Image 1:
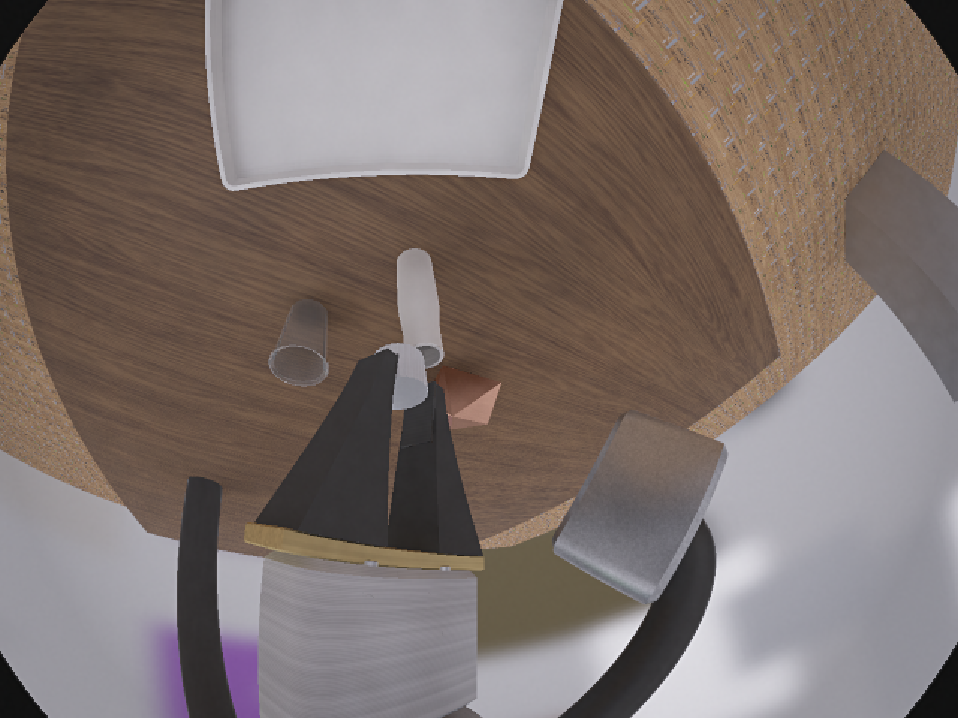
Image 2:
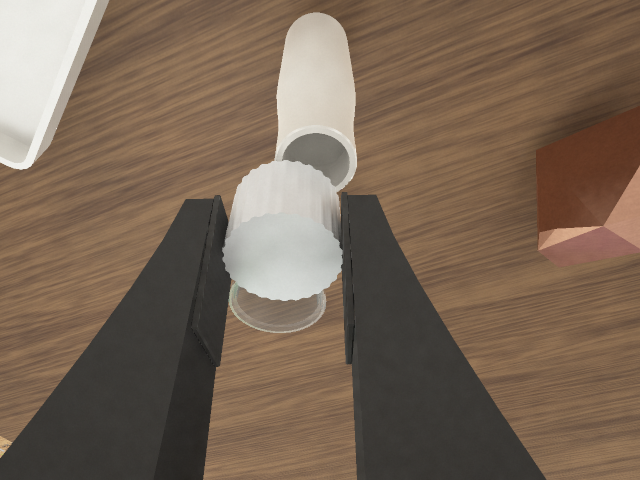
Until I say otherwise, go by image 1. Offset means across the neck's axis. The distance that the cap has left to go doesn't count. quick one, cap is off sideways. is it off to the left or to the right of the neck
to the left
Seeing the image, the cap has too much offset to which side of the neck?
The left
